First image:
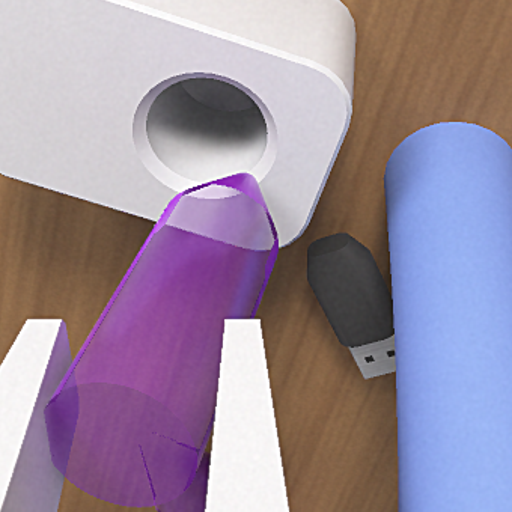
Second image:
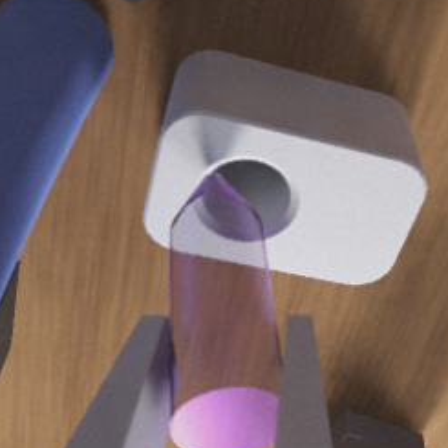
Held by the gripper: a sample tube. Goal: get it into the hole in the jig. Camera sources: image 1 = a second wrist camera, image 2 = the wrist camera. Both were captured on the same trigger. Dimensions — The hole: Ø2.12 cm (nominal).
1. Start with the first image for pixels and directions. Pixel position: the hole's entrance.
[205, 138]
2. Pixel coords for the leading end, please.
[244, 184]
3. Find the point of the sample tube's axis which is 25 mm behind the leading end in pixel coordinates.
[205, 264]
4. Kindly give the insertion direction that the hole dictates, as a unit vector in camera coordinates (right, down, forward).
[0.07, -0.53, 0.85]
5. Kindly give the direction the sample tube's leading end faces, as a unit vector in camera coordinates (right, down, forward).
[0.18, -0.46, 0.87]
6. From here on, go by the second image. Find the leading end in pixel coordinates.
[212, 181]
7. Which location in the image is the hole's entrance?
[246, 201]
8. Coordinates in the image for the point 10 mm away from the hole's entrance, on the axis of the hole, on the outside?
[244, 227]
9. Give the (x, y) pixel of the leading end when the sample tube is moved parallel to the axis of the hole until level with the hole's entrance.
[213, 175]
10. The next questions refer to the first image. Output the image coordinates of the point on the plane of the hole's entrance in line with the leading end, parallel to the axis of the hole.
[246, 177]
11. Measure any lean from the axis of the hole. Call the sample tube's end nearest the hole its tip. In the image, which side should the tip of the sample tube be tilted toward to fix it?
Left
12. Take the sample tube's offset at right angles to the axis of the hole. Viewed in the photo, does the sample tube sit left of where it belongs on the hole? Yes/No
No
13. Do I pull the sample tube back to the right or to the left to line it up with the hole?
left
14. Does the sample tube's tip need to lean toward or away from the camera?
It needs to lean toward the camera.
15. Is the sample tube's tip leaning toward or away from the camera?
It's leaning away from the camera.
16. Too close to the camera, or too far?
Too far.
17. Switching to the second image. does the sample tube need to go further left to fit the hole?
no
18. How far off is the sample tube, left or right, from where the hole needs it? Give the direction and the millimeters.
8 mm left
